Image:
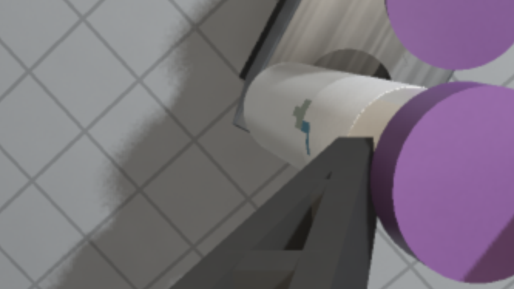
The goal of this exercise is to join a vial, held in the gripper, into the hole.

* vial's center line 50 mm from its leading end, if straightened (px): (279, 198)
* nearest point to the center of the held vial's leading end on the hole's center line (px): (349, 106)
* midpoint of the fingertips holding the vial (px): (469, 179)
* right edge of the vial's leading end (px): (329, 106)
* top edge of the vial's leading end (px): (285, 66)
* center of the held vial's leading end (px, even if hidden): (289, 108)
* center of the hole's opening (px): (348, 93)

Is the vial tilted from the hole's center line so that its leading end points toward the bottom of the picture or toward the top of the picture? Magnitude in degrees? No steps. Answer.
down, 9°

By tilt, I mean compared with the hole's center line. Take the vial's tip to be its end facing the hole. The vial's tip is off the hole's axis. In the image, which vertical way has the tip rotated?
Down

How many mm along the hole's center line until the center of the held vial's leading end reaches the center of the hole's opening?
Hard to tell when looking along the axis: probably 0 to 16 mm. A look from the side would help.
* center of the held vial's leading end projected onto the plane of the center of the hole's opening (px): (290, 96)

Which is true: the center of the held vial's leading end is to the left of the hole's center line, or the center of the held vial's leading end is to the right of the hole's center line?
left

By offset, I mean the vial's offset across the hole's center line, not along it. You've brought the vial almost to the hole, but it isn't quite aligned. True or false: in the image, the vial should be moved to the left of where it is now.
False
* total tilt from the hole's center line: 18°
